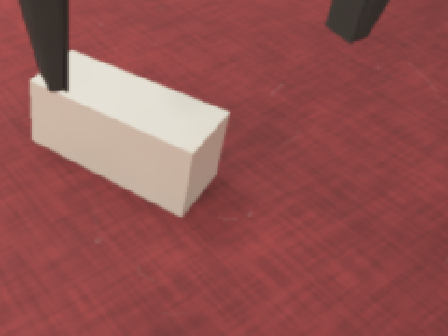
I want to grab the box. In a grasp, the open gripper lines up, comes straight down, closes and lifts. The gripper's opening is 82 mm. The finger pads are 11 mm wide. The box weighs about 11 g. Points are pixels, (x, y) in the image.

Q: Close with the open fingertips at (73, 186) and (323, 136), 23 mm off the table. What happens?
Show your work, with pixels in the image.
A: Way in: clear.
The fingers overlap it by 5 mm from their tips.
They meet a corner or a slope.
That's too steep for friction to hold.
Answer: It slips out as the fingers close.
